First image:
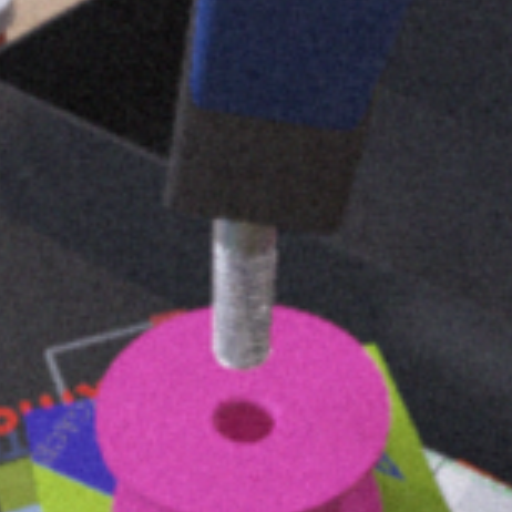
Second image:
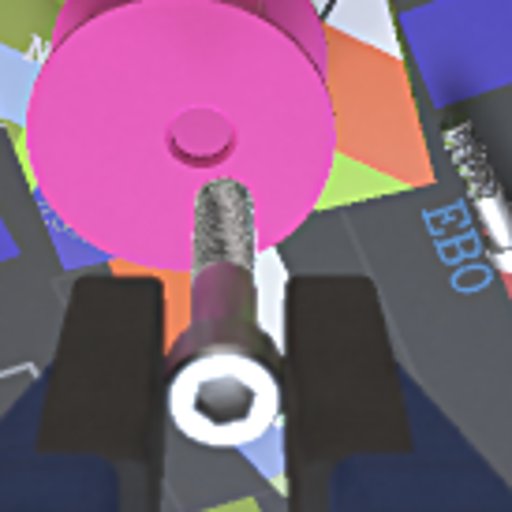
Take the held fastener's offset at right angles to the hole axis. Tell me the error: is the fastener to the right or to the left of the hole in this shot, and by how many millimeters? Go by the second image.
To the right, 4 millimeters
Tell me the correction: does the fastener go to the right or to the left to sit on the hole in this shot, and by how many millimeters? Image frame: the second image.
To the left, 4 millimeters
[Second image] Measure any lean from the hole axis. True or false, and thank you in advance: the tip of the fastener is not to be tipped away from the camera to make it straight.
True
